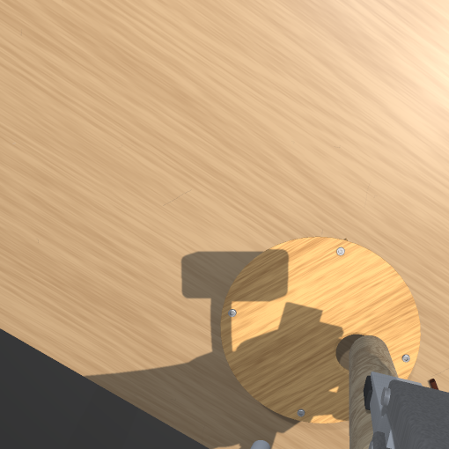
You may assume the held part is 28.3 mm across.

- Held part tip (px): [369, 355]
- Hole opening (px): [356, 354]
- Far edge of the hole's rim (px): [356, 373]
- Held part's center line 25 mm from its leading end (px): [371, 368]
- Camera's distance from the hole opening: 26.2 cm
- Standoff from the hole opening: 3.3 mm
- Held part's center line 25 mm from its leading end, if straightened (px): [369, 376]
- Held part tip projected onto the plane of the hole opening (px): [369, 353]

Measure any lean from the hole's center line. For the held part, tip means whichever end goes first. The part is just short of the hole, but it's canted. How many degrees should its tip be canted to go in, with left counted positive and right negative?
-3°

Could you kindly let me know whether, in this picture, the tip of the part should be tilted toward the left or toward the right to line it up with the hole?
The tip should be tilted toward the right.

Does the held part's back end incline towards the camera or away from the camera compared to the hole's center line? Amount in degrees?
Towards, 12 degrees

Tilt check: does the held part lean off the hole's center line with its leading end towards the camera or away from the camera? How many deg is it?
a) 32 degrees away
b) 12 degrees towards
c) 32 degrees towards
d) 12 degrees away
d

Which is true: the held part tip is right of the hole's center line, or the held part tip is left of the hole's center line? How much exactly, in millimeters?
Right, 8.9 mm

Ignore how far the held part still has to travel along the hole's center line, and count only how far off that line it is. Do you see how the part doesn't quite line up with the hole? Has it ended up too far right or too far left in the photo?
It's ended up too far right.
